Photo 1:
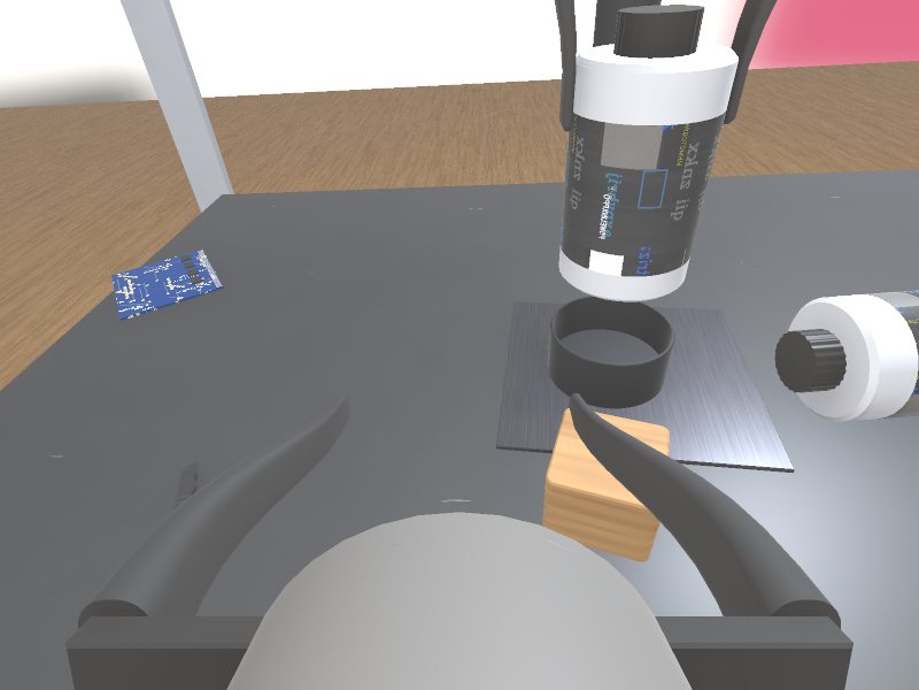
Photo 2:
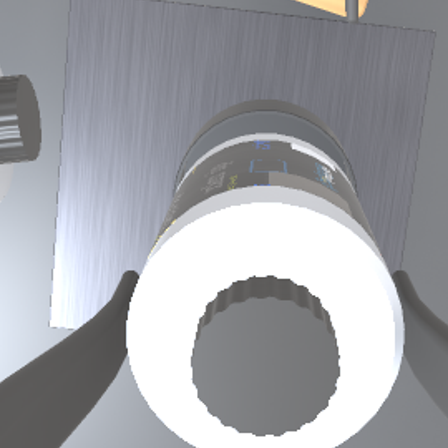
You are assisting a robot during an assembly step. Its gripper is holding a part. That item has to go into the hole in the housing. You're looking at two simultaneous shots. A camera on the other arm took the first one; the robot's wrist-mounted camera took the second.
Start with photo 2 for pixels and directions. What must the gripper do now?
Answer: It's lined up and straight, so slide it straight in.
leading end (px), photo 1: (619, 271)
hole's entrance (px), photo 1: (611, 326)
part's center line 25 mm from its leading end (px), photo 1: (628, 217)
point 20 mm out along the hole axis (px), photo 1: (616, 290)
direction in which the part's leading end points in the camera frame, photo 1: [0.06, 0.79, 0.61]
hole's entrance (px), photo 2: (265, 201)
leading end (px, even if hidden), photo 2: (265, 226)
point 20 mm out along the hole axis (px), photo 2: (265, 217)
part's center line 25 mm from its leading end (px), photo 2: (265, 252)
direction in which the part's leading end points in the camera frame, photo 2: [0.00, -0.21, 0.98]
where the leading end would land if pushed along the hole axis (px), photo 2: (265, 201)
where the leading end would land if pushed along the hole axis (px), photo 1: (611, 326)
